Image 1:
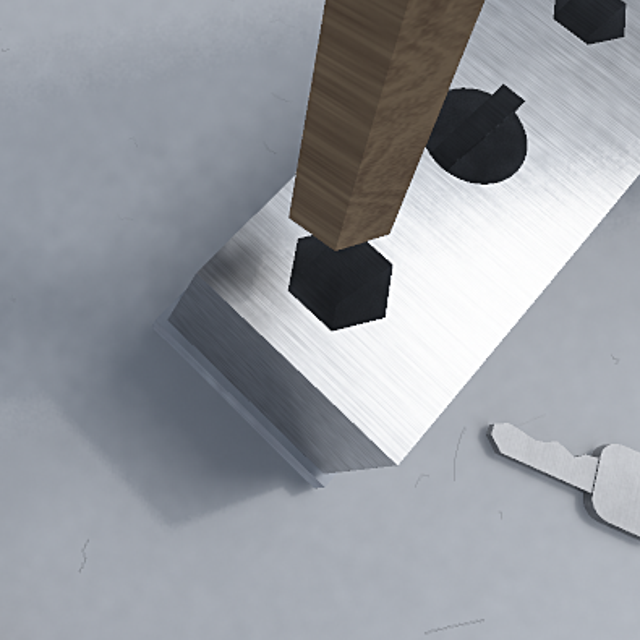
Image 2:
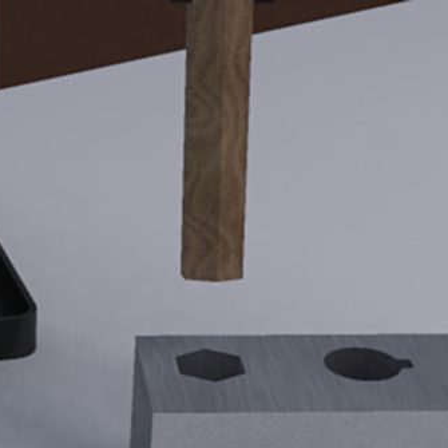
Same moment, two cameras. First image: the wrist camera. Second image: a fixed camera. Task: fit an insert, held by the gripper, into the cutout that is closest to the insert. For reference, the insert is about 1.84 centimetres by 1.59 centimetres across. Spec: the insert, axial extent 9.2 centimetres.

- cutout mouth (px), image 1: [340, 277]
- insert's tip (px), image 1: [341, 201]
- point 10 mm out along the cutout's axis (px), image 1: [359, 262]
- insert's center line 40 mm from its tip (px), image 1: [385, 42]
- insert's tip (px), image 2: [211, 276]
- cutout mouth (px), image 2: [210, 365]
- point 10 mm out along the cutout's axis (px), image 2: [212, 332]
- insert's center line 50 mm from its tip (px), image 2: [217, 89]
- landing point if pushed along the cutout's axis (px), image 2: [205, 350]
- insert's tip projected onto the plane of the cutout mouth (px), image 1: [302, 242]
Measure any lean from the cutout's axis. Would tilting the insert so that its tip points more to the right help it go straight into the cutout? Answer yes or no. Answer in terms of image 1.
no
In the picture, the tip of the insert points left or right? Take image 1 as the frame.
right
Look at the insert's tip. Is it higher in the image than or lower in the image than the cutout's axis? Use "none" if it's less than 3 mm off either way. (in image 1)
higher
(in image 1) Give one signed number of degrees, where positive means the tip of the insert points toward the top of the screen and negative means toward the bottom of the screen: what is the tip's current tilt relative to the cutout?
-9
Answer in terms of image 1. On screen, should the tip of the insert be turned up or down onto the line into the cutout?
up
